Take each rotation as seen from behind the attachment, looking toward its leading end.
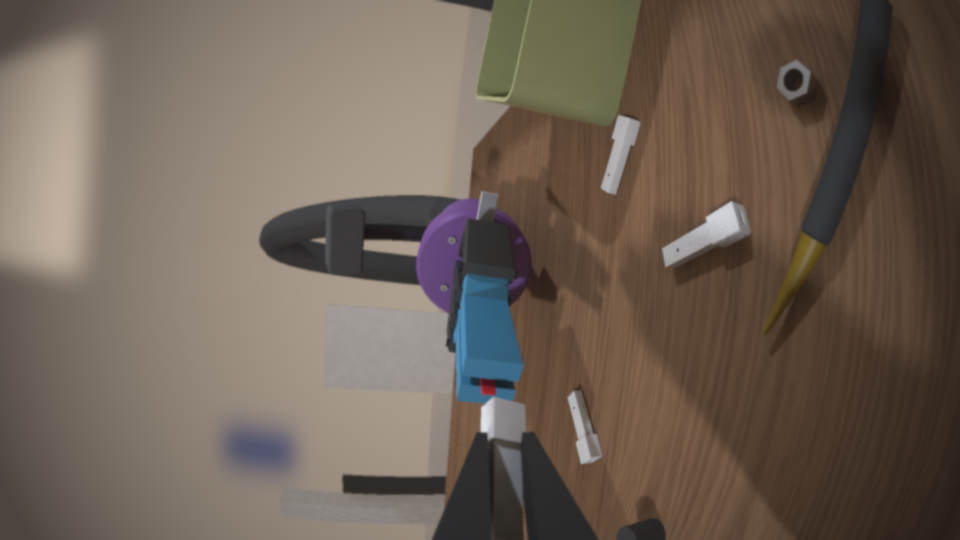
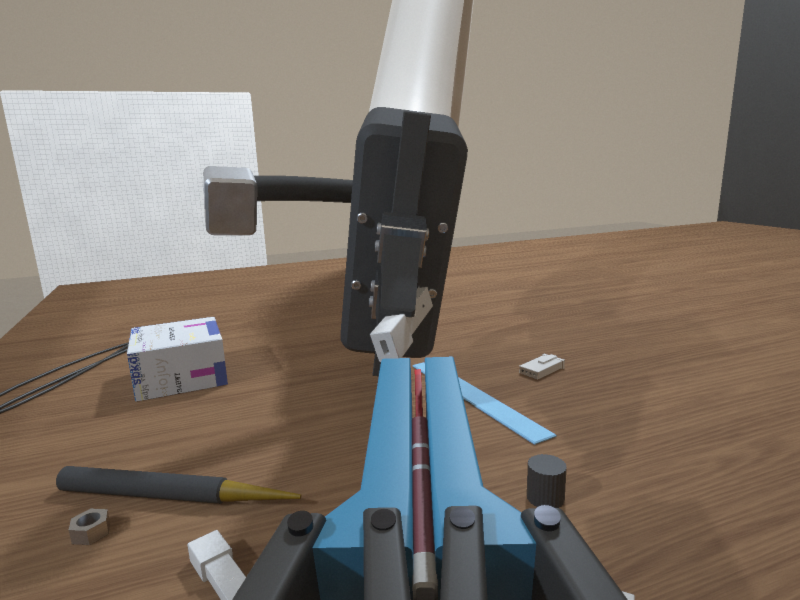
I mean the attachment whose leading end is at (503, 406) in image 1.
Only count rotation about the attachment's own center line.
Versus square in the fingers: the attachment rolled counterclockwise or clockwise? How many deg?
25° clockwise
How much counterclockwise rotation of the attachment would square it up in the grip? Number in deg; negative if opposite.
+25
